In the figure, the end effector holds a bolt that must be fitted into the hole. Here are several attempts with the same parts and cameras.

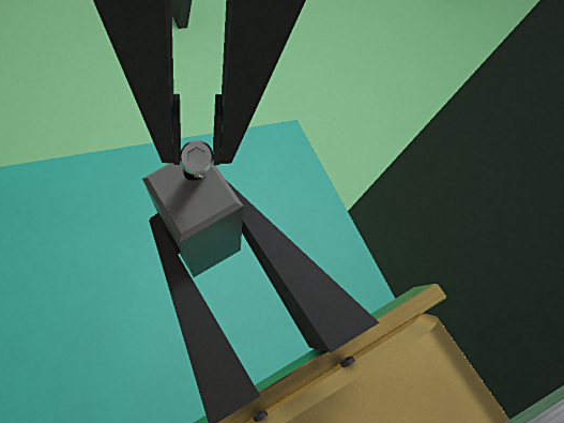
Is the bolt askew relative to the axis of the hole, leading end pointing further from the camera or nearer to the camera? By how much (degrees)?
further, 19°

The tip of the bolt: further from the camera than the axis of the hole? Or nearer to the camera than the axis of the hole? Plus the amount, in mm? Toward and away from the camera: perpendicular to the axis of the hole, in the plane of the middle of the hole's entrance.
nearer, 0.7 mm

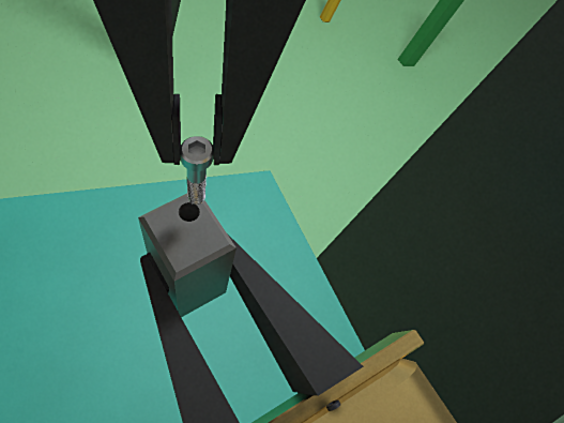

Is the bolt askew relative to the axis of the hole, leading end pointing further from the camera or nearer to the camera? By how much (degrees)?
0°

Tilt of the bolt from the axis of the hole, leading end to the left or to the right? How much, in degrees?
0°

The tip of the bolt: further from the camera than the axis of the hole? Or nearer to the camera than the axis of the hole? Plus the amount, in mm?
nearer, 0.1 mm

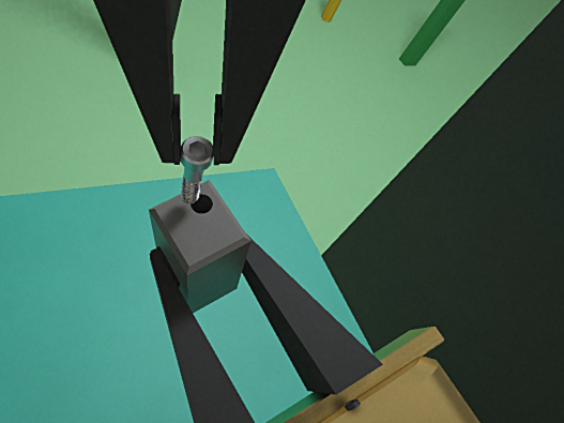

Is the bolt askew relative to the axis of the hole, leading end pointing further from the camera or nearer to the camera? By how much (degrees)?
further, 1°

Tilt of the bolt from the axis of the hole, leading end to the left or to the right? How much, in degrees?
left, 5°

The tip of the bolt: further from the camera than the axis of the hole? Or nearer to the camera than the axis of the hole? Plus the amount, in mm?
further, 0.3 mm

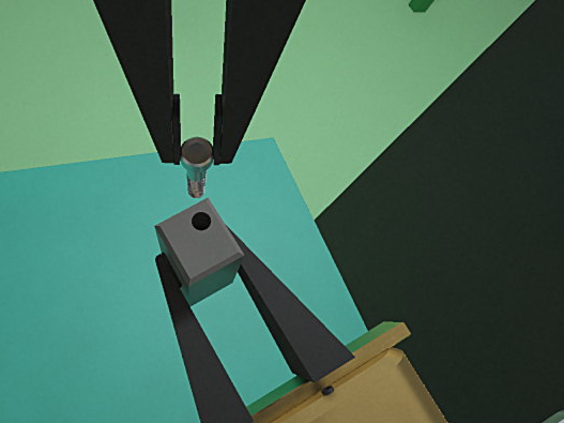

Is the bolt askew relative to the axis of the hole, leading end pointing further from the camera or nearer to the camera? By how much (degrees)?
0°

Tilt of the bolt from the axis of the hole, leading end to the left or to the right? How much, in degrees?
0°

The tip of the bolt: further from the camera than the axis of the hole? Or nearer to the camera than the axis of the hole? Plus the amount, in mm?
further, 2.1 mm

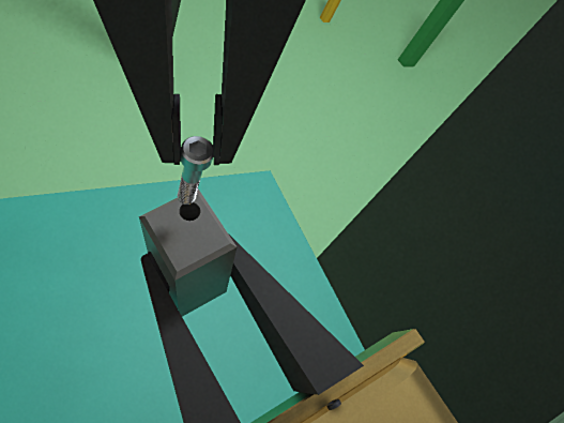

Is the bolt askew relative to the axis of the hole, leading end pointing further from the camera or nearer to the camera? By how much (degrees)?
0°

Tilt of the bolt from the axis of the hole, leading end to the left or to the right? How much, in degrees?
left, 8°

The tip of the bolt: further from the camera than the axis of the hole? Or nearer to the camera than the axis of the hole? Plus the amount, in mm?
nearer, 0.5 mm

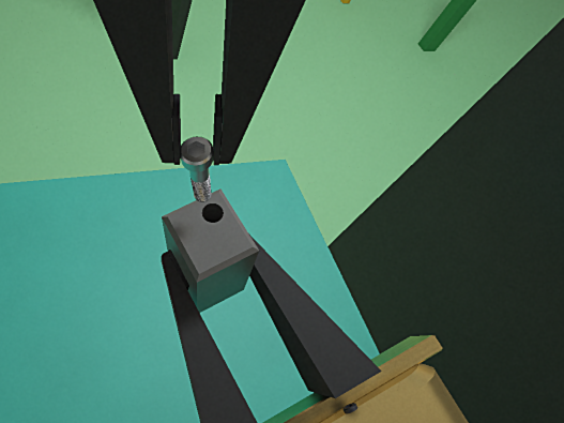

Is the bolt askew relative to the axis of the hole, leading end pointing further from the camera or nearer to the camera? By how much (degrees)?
0°

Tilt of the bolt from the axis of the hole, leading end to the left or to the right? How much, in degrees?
right, 5°

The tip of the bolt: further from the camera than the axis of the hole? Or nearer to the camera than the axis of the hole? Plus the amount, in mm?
further, 1.3 mm

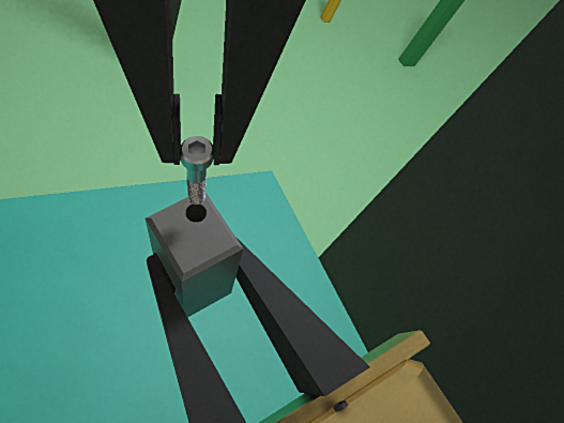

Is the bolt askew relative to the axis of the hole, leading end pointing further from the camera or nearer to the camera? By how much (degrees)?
0°

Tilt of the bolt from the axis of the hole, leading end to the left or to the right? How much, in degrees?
0°

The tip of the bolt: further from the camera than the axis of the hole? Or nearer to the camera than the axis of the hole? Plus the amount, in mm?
0.0 mm

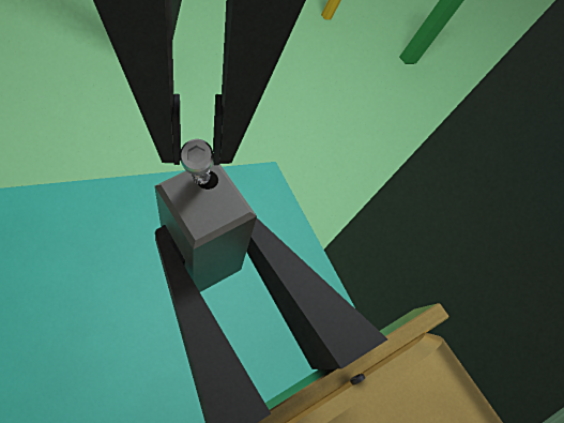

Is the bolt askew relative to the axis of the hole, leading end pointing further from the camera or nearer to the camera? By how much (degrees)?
further, 20°

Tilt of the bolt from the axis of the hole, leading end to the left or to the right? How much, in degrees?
right, 3°

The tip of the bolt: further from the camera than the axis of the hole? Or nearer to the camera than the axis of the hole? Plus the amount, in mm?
nearer, 0.1 mm
